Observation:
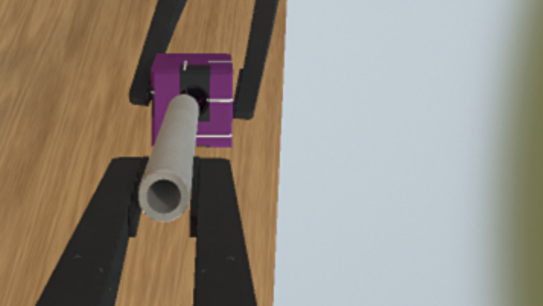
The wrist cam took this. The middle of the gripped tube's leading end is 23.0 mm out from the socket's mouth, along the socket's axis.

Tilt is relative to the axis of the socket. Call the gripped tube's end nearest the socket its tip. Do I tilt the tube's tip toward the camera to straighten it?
Yes.
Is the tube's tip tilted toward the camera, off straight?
No.
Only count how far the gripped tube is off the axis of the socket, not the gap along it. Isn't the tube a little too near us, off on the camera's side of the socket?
Yes
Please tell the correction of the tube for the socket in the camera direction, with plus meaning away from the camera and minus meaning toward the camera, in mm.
+4.7 mm
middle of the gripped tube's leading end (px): (183, 109)
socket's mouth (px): (192, 101)
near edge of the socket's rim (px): (194, 87)
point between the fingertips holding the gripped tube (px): (171, 164)
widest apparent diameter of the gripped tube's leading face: 31 px
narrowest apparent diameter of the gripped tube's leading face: 30 px
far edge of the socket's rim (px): (190, 114)
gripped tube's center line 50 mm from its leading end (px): (173, 151)
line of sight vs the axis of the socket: 19.5°
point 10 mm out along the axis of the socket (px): (191, 110)
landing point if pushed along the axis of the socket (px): (186, 88)
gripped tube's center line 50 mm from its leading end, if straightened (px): (173, 178)
